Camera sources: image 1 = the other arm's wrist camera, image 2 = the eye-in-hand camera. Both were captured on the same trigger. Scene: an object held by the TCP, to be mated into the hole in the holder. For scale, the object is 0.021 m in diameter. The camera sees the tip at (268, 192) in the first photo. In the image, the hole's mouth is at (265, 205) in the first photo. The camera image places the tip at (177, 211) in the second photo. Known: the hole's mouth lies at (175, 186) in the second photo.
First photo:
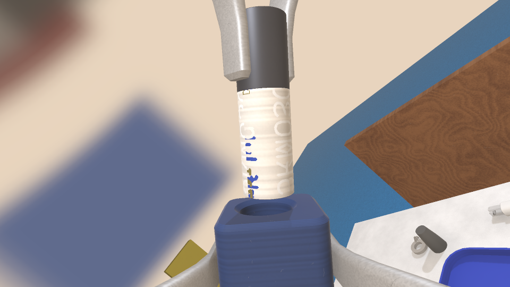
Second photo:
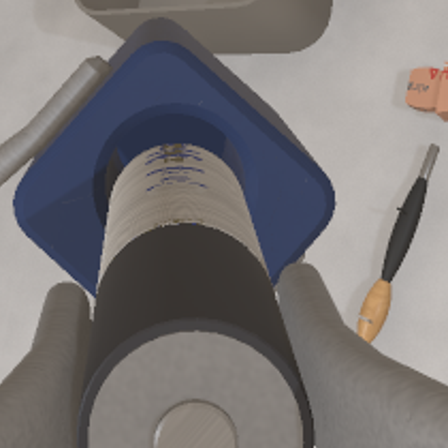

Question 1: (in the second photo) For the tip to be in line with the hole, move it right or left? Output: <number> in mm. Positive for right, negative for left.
-0.1
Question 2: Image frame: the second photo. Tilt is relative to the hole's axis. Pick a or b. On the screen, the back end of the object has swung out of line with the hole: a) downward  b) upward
a
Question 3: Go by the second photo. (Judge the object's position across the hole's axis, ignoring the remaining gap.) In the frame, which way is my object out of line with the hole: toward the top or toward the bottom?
bottom
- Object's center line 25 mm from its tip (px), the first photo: (265, 132)
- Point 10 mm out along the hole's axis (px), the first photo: (263, 182)
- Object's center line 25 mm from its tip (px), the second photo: (181, 265)
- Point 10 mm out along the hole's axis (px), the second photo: (176, 201)
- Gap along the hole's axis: 5.7 mm
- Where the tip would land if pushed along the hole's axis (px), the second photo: (176, 202)
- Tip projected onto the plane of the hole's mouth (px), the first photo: (269, 206)
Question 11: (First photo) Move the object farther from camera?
Yes
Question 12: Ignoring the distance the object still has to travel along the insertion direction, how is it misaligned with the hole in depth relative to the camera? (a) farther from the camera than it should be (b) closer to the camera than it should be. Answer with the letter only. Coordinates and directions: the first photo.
b
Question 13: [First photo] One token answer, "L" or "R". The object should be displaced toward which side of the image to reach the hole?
L
